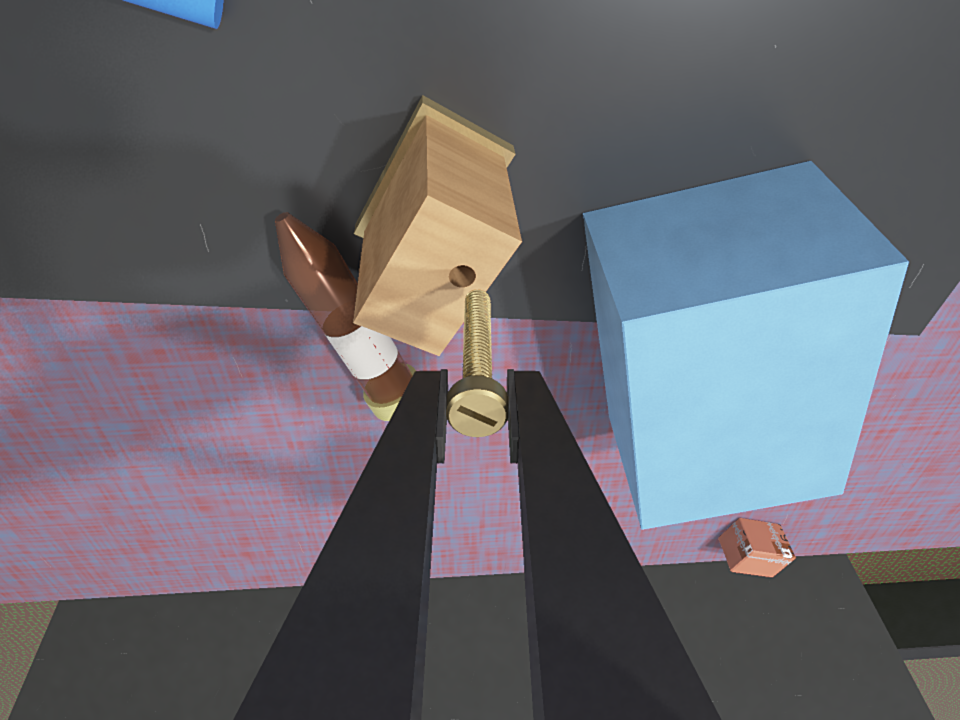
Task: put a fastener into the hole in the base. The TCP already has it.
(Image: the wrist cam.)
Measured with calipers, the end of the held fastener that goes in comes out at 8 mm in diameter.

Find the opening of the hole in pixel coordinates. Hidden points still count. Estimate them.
(462,276)
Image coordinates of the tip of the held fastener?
(477,299)
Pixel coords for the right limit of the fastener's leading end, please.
(489,298)
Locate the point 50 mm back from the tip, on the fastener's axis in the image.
(477,404)
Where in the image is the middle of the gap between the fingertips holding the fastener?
(477,380)
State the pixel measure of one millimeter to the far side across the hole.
2.5
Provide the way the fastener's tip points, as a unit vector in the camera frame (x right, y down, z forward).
[0.00, -0.59, 0.80]
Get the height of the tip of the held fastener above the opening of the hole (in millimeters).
13 mm
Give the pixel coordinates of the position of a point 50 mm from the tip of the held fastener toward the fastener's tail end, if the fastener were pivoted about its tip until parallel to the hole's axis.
(489,420)
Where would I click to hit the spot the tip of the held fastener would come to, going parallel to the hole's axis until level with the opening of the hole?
(474,274)
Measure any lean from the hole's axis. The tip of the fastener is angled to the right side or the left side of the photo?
It is angled to the right side.
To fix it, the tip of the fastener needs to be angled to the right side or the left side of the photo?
It needs to be angled to the left side.
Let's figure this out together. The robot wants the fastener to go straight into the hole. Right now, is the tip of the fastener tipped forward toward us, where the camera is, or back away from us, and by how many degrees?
Back away from us, 7 degrees.
